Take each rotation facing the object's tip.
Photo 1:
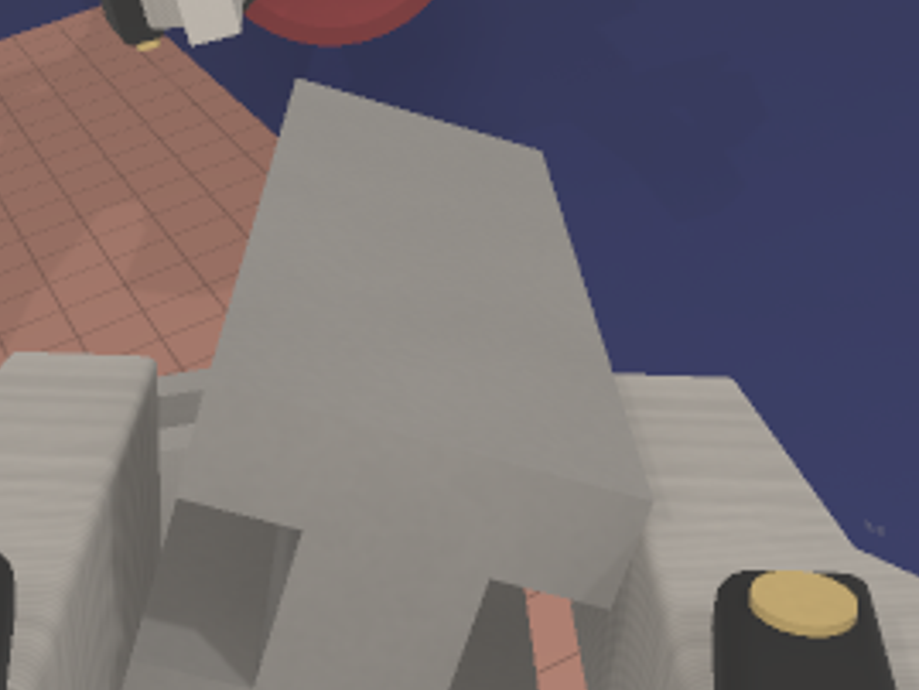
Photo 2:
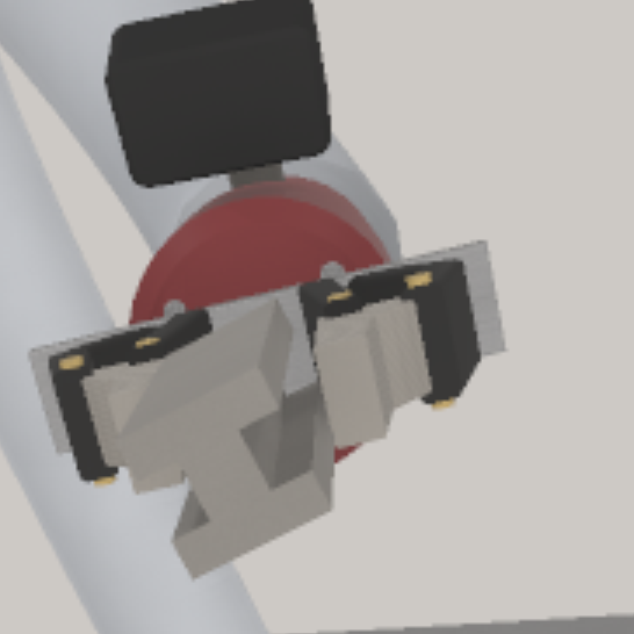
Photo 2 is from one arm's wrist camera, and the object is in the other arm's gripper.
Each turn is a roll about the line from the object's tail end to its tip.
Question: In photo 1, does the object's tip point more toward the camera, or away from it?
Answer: away

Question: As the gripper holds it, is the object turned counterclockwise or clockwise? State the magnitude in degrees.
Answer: 14 deg counterclockwise
